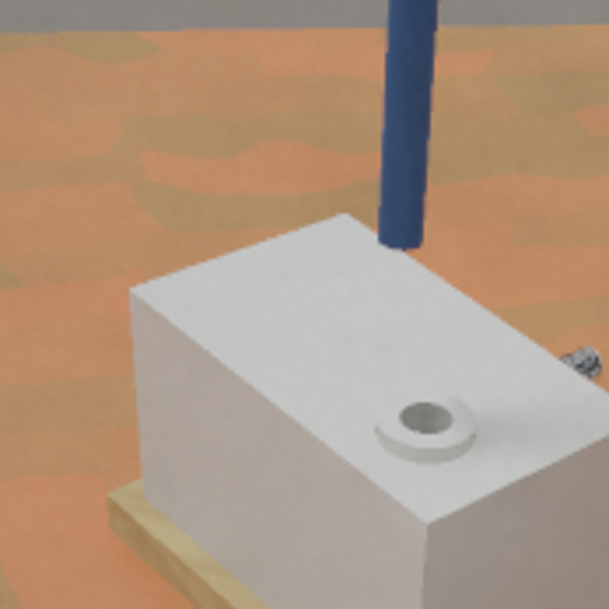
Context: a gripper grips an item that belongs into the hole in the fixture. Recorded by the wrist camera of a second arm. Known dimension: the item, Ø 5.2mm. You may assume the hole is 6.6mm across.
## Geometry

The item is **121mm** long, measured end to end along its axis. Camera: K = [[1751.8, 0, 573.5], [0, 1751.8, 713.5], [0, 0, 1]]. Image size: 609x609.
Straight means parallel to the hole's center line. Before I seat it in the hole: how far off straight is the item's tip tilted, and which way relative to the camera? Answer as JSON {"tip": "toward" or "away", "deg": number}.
{"tip": "toward", "deg": 3}

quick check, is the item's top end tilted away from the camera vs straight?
yes

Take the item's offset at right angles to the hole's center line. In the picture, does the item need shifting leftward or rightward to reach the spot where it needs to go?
It needs shifting rightward.

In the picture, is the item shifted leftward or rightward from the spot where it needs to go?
It's shifted leftward.

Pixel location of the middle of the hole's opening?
(426, 418)

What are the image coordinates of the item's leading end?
(400, 240)

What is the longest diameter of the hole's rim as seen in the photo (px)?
53

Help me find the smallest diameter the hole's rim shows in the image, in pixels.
31

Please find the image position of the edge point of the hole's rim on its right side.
(453, 420)

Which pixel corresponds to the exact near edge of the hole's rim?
(425, 434)

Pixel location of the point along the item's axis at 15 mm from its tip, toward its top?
(407, 113)

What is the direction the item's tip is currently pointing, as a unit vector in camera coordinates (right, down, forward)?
[-0.12, 0.74, 0.66]

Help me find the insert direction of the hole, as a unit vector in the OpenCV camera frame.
[-0.12, 0.70, 0.70]

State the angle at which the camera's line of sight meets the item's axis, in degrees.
63

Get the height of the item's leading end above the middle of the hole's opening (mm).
23.7

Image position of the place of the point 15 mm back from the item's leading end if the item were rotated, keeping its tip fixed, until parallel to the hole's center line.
(406, 116)

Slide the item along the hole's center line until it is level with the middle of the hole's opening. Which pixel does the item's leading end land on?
(391, 410)
